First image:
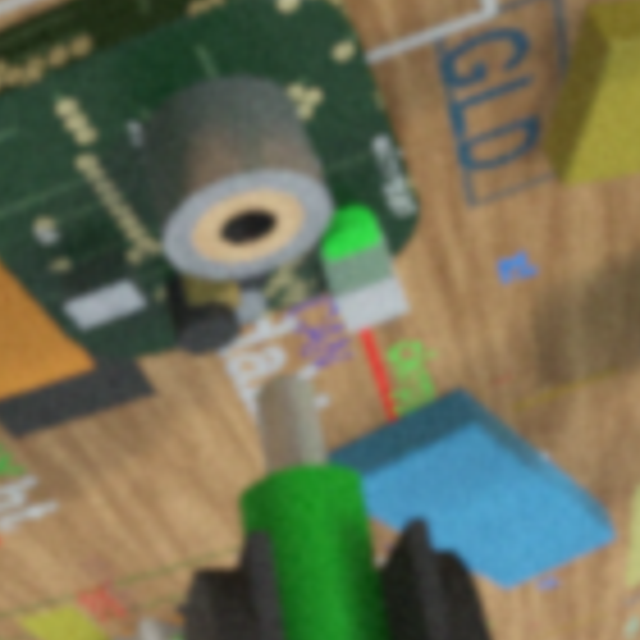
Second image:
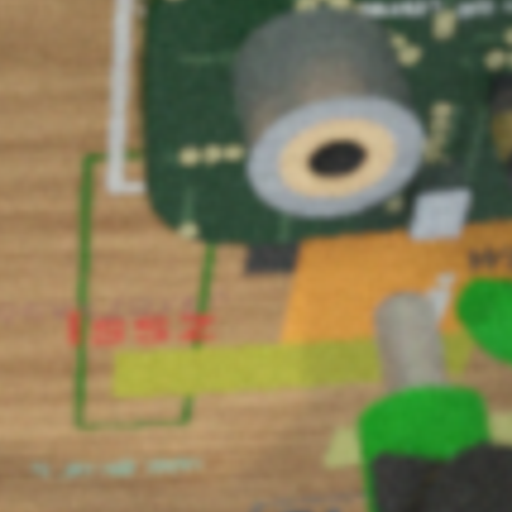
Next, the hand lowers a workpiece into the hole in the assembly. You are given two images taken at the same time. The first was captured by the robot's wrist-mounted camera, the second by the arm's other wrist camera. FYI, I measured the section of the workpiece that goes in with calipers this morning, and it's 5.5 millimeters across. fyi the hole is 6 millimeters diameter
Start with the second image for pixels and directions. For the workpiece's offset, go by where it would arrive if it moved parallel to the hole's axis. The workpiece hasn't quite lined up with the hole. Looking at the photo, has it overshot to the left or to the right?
It has overshot to the right.

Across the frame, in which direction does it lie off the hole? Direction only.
right

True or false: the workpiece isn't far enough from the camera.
False

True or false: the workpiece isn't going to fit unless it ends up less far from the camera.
True

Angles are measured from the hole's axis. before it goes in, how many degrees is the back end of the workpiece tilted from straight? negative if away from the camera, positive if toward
-4°

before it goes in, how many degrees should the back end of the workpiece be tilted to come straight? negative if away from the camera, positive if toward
+4°

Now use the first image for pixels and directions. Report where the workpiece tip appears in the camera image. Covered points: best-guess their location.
(282, 385)

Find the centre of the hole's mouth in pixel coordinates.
(248, 227)

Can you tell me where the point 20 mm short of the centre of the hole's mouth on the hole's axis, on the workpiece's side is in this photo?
(300, 407)

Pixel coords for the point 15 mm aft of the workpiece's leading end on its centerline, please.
(306, 534)

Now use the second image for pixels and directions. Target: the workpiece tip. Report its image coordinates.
(401, 302)

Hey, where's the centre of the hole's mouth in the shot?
(337, 158)

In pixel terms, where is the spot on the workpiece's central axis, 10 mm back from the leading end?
(419, 404)

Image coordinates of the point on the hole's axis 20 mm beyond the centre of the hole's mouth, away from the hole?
(379, 336)

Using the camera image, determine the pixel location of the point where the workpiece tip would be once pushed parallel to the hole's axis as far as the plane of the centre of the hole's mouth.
(367, 166)

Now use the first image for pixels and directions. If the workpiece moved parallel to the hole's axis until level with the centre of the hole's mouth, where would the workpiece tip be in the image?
(243, 248)

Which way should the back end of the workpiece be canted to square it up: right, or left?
It should be canted right.

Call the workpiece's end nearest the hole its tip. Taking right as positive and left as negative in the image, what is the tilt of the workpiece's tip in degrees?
5°
